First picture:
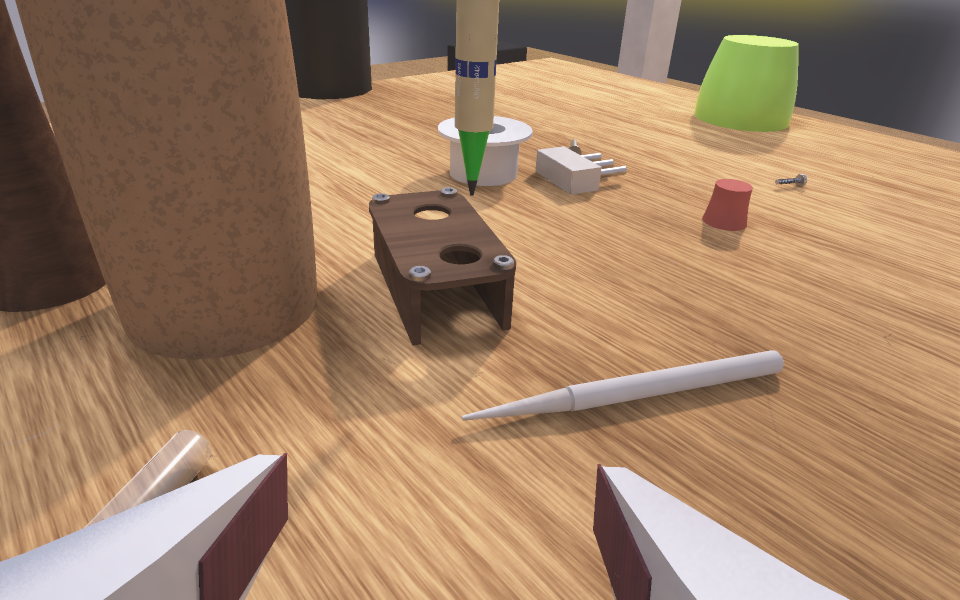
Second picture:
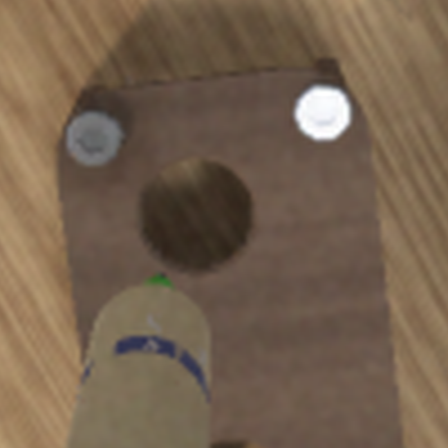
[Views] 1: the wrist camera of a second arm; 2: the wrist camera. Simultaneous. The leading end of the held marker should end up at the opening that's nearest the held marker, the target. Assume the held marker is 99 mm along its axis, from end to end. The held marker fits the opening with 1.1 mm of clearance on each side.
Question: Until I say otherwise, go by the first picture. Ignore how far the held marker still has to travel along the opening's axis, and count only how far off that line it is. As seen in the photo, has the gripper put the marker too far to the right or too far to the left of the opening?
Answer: It has put it too far to the right.
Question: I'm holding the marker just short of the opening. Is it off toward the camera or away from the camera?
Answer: It's off away from the camera.
